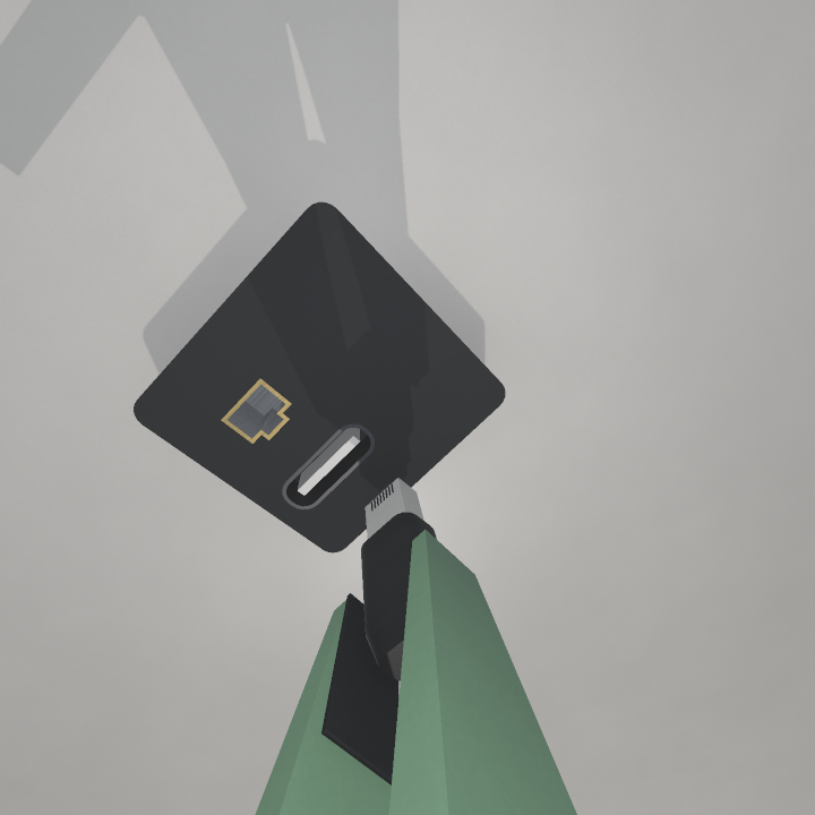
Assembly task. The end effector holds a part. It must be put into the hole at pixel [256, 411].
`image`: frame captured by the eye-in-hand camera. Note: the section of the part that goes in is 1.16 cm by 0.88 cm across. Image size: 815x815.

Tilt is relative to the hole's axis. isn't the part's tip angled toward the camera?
yes

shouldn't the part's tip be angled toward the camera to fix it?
no

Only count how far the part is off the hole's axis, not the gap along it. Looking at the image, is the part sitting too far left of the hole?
No

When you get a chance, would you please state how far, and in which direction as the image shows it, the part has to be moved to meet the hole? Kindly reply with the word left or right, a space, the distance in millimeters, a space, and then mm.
left 34.6 mm

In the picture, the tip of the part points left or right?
left

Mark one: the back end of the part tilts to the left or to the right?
right

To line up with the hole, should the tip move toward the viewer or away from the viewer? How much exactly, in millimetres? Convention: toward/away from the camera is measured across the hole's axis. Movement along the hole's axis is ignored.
16.4 mm toward

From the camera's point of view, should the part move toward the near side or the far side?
Toward the near side.

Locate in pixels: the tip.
(390, 499)

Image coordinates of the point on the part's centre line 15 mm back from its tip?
(397, 540)

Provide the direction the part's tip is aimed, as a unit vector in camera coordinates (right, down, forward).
[-0.15, -0.40, 0.91]

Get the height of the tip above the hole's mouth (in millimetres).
6.7

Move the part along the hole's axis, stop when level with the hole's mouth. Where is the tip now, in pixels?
(388, 484)

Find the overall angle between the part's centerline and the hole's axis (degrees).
4
